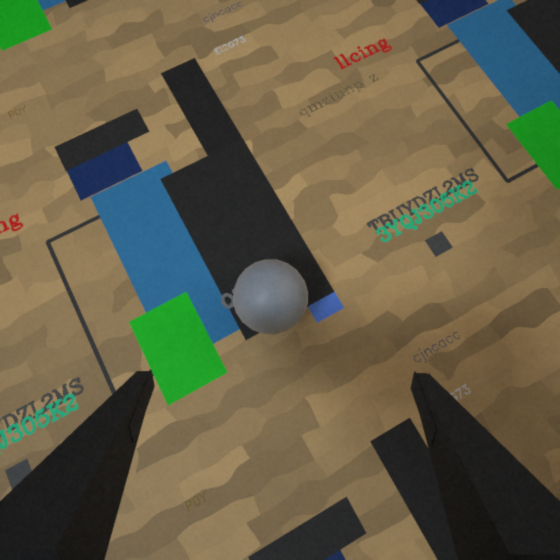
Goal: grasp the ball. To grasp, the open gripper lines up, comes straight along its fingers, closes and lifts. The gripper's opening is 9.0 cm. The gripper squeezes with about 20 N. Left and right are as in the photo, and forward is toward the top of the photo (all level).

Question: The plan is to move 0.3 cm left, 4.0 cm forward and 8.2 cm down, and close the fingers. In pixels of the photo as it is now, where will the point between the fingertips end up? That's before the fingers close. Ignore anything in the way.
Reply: (276, 309)

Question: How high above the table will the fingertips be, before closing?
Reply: 1.5 cm

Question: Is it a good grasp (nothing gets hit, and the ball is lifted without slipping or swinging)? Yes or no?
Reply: Yes
